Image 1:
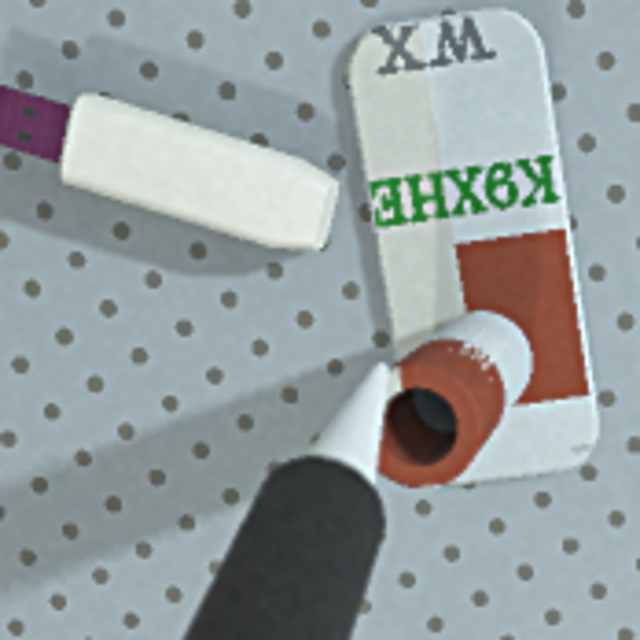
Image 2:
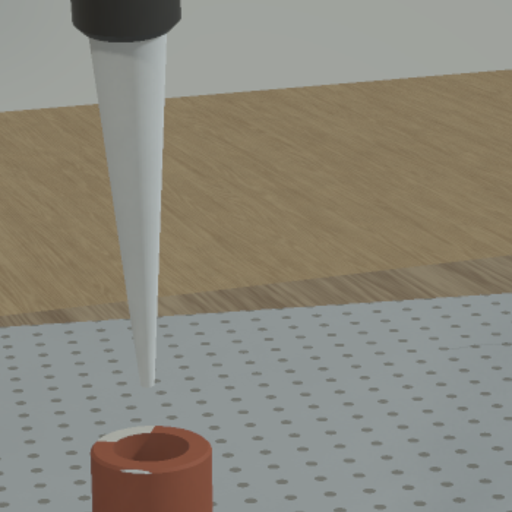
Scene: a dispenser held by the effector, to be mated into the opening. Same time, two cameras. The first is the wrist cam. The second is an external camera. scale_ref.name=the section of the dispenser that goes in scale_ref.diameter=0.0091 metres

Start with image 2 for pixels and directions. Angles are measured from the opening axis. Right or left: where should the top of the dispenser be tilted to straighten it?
right
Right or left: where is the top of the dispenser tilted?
left
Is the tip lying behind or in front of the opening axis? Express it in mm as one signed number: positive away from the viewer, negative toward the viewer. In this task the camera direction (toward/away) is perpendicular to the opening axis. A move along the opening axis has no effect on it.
+8
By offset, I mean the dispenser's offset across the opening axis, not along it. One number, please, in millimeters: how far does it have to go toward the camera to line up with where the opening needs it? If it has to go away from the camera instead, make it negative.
+8 mm
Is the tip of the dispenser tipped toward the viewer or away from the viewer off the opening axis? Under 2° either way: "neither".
away
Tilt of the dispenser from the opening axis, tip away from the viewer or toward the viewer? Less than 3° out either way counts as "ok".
away
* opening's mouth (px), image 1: (418, 427)
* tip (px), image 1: (380, 370)
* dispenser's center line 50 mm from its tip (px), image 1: (316, 526)
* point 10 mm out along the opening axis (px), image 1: (405, 440)
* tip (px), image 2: (147, 384)
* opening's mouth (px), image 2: (151, 446)
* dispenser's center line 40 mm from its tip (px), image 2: (130, 83)
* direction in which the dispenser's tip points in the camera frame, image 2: [0.03, 0.86, 0.51]
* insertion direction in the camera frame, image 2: [0.01, 0.93, 0.36]
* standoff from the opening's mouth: 5 mm
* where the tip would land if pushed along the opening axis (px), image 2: (148, 423)
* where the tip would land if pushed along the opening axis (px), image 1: (388, 364)
